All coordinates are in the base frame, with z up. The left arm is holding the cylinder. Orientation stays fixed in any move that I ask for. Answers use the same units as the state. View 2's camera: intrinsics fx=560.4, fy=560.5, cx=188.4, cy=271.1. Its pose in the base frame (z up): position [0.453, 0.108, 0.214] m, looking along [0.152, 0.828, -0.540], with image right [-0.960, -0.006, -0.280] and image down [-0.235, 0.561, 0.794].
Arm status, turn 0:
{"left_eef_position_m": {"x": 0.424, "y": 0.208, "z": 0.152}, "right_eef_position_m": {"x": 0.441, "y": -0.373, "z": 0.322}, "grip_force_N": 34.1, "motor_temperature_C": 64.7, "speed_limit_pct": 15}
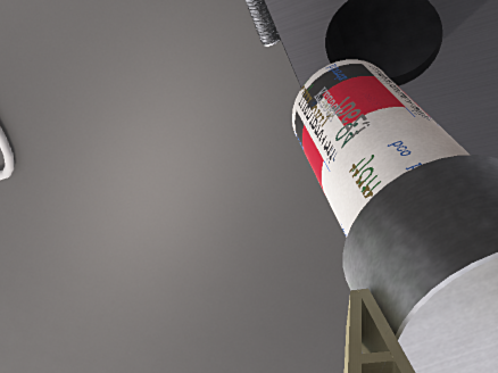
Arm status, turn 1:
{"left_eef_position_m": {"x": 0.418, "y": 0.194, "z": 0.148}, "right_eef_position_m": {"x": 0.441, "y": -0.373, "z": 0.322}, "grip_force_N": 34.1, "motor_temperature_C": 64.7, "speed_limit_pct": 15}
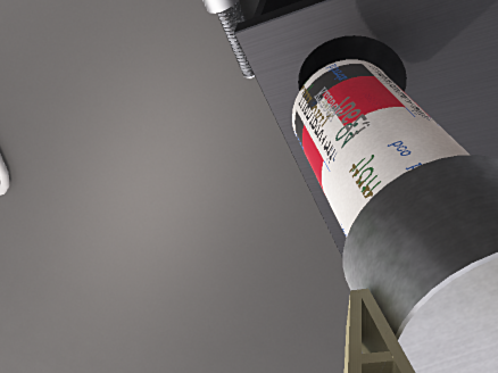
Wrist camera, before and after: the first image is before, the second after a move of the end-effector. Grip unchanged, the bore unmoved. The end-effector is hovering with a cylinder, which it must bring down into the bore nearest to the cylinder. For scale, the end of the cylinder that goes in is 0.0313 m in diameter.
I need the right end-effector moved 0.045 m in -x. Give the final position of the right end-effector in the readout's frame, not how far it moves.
{"x": 0.396, "y": -0.373, "z": 0.322}

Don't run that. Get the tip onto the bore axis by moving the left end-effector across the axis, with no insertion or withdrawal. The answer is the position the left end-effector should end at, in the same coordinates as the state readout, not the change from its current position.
{"x": 0.417, "y": 0.195, "z": 0.148}

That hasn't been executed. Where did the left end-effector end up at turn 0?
{"x": 0.424, "y": 0.208, "z": 0.152}

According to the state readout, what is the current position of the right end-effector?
{"x": 0.441, "y": -0.373, "z": 0.322}
